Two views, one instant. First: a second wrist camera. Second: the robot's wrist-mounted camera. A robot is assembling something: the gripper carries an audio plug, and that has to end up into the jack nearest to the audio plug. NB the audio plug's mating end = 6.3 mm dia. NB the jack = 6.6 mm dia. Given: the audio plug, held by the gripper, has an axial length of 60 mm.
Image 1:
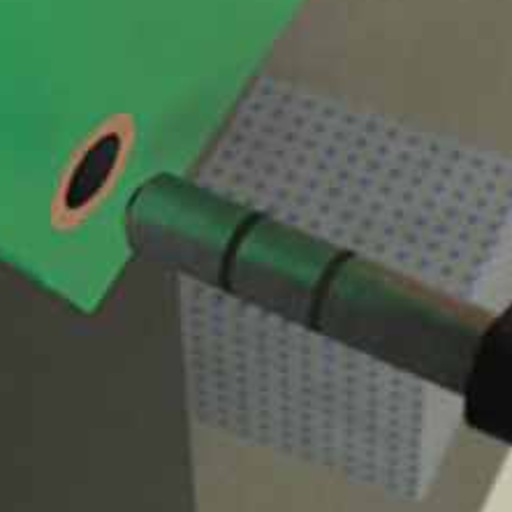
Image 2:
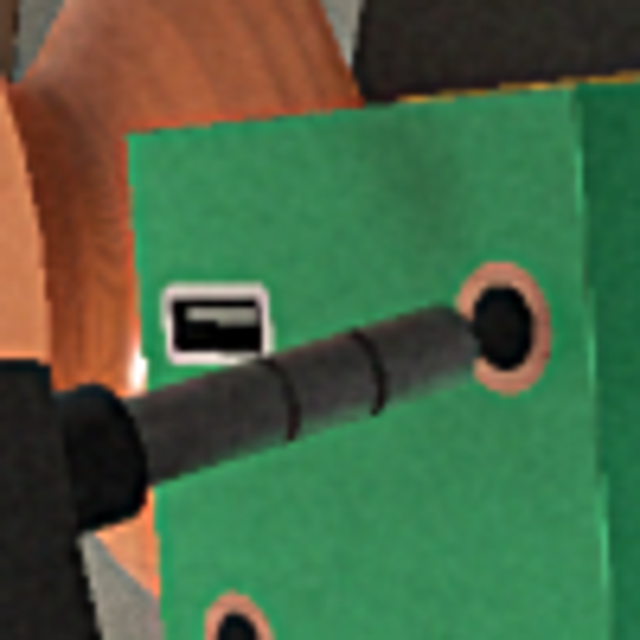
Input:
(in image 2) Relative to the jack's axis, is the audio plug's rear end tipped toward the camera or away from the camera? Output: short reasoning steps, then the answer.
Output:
Tip at (459, 341)
30 mm back along its center line: (109, 451)
If it were straight, that would be at (127, 384)
The difference has a component of 33.3 px away from the camera
At about 8.74 px/mm, that's 33.3 / 8.74 = 3.8 mm
Its rear end leans asin(3.8 / 30) = 7° that way, so its tip points toward the camera
Final answer: away

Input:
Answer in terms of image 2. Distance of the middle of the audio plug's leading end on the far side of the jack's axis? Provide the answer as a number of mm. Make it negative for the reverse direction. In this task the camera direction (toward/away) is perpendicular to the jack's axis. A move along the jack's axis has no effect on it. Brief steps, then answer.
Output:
Image 2: tip at (459, 341), jack at (503, 327)
Image 1: tip at (141, 207), jack at (92, 171)
Let g be the gap along the axis, d the offset away from image 2's camera, and s the offset downward in image 2
s ≈ 0.6 mm
In image 2 it looks 3.2 mm out along the axis: 0.71 g + 0.7 d = 3.2
In image 1 it looks 0.4 mm across the axis (down is positive): -1.0 d + 0.02 s = 0.4
Solving: g = 4.9 mm, d = -0.4 mm
Final answer: -0.4

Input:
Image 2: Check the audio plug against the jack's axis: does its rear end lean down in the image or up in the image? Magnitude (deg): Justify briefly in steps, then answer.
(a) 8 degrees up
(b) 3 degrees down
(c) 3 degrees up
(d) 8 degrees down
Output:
Tip at (459, 341)
30 mm back along its center line: (109, 451)
If it were straight, that would be at (127, 384)
The difference has a component of 64.4 px down in the image
At about 14.98 px/mm, that's 64.4 / 14.98 = 4.3 mm
Its rear end leans asin(4.3 / 30) = 8° that way, so its tip points up in the image
Final answer: d

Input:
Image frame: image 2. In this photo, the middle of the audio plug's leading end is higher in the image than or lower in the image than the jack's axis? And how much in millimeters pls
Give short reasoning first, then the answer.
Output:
Tip at (459, 341), jack at (503, 327)
Gap along the axis ≈ 4.9 mm
Pushed straight in, it lands at (508, 335)
Its miss has a component of 8.4 px down in the image
Scale that way ≈ 13.55 px/mm
Offset = 8.4 / 13.55 = 0.6 mm
Final answer: lower, 0.6 mm
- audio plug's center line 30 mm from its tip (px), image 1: (498, 362)
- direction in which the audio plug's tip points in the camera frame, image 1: [-0.88, -0.35, 0.32]
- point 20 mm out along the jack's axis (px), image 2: (295, 353)
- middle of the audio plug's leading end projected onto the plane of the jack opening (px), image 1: (86, 174)
